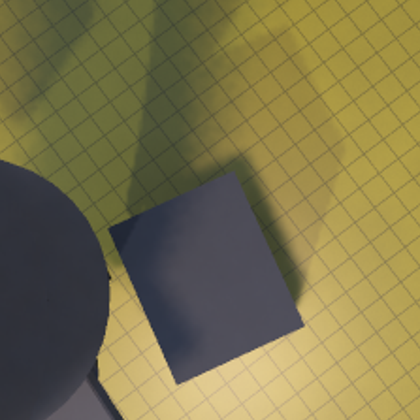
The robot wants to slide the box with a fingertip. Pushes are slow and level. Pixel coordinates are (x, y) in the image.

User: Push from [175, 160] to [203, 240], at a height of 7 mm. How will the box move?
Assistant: It slides along with almost no turn.

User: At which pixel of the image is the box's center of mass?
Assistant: [211, 273]

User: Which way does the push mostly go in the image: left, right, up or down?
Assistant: down
